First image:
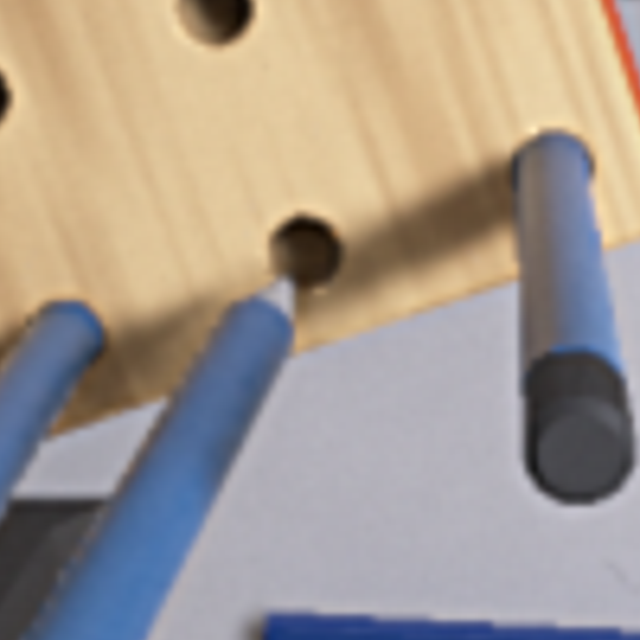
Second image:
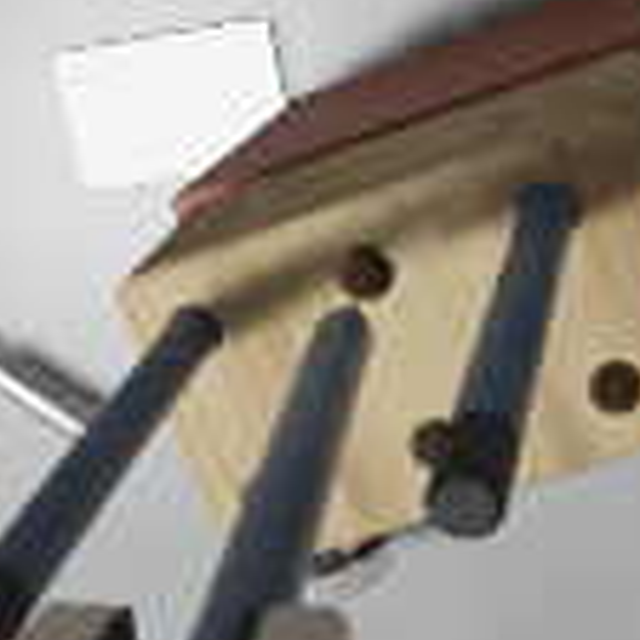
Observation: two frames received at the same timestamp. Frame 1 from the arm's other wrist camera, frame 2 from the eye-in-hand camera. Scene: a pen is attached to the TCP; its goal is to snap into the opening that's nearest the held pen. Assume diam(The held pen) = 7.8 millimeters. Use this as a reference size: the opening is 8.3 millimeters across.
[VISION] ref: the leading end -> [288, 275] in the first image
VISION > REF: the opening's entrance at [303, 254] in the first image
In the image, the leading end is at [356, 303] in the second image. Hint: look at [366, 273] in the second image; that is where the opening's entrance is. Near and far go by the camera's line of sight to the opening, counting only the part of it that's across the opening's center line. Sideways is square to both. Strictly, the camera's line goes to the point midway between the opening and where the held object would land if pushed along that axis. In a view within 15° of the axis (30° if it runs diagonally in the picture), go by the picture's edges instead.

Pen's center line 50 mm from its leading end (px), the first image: [177, 473]
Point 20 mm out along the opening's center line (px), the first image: [286, 301]
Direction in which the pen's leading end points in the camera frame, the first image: [0.07, -0.37, 0.93]
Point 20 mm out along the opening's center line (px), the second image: [340, 320]
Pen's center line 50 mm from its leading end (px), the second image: [317, 414]
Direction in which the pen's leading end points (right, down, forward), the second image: [-0.13, -0.20, 0.97]
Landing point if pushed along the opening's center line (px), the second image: [371, 276]
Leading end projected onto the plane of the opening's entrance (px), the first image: [297, 249]

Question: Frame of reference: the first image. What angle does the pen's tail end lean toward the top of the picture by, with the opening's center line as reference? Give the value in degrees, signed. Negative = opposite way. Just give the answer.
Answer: -4.9

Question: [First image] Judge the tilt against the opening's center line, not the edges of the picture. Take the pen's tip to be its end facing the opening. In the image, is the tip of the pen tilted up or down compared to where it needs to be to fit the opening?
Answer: up

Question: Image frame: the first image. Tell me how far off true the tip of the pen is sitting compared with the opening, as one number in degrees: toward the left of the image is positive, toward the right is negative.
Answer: -5.7°

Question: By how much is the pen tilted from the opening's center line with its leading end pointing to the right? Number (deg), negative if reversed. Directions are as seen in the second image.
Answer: -2.3

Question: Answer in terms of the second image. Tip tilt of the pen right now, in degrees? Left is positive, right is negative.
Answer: +2.3°
